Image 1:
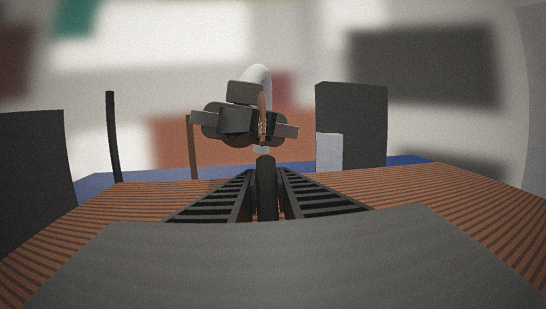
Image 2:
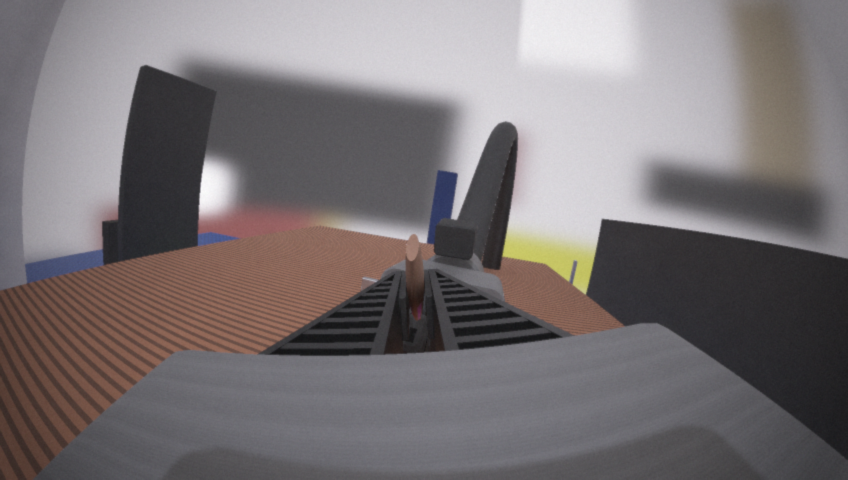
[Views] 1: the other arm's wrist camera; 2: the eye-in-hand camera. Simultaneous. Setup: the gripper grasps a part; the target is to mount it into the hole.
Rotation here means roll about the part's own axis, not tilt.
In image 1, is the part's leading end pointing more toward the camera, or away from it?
Toward
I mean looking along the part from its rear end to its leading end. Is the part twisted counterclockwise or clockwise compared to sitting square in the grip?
Clockwise
